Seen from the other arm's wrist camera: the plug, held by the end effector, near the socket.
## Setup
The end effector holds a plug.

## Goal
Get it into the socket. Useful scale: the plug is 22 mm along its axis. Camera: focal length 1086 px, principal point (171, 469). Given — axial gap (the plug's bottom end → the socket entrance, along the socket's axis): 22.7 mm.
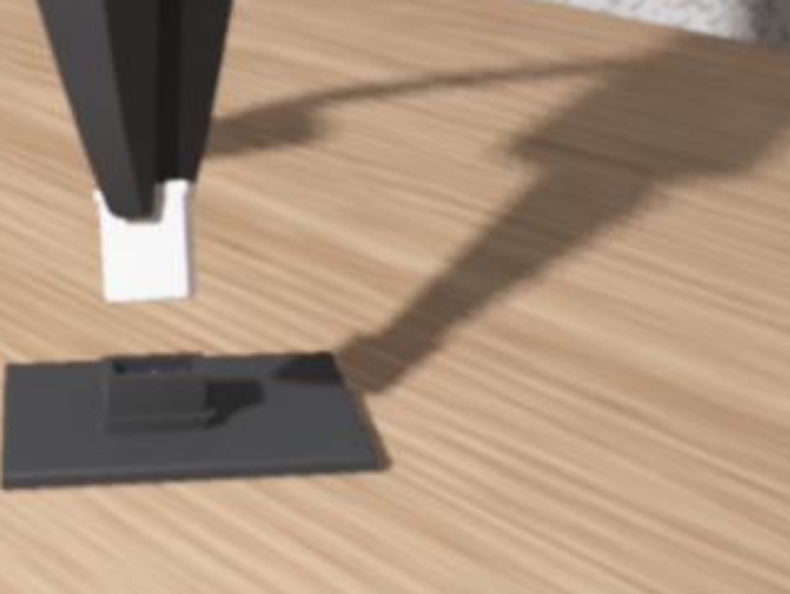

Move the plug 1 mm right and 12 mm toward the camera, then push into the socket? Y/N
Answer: No. That move goes the wrong way. Swing the plug's upper end 4 degrees right and 29 degrees toward the camera, pivoting on its leading end. Turn it 29 degrees counterclockwise, as seen from its upper end. Move the plug 1 mm right and 12 mm away from the camera. Then slide it straight in.
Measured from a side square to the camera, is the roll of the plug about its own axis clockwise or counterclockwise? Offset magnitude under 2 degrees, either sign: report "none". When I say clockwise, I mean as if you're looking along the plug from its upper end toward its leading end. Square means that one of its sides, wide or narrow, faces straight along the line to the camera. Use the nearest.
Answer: Clockwise
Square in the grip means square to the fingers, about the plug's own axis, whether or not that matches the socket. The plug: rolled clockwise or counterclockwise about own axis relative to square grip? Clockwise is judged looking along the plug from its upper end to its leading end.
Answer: Counterclockwise
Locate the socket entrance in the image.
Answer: (154, 365)
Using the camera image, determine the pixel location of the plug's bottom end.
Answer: (151, 298)
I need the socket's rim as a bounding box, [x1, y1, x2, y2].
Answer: [112, 356, 198, 374]
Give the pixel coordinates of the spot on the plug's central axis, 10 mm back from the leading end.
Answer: (148, 248)
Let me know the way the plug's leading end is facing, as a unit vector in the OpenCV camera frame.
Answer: [0.05, 0.99, 0.13]
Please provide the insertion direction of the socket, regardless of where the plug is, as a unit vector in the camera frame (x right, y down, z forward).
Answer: [-0.02, 0.80, 0.60]
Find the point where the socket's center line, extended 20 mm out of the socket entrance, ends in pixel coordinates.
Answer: (155, 284)
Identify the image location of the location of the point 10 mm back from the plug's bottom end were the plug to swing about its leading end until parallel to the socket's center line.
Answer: (151, 253)
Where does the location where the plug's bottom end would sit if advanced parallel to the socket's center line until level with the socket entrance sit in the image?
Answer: (151, 393)
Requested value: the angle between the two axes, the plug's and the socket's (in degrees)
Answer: 30
